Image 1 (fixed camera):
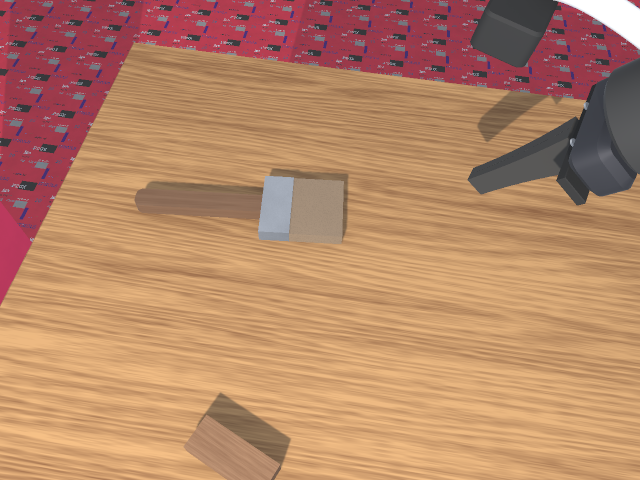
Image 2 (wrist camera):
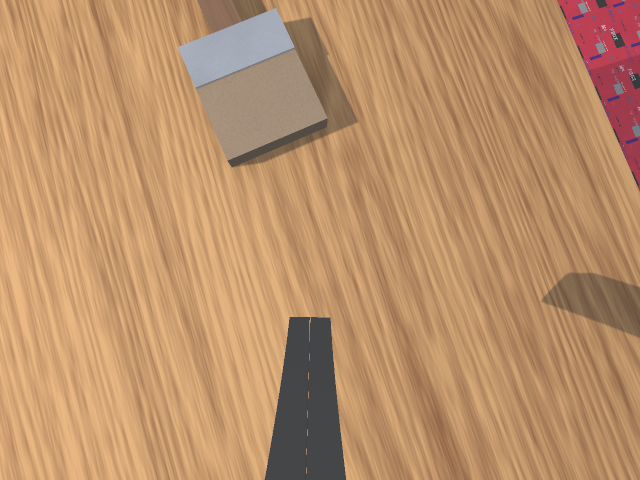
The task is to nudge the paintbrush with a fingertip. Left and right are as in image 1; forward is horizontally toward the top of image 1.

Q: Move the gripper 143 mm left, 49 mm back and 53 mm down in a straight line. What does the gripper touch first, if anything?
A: Nothing
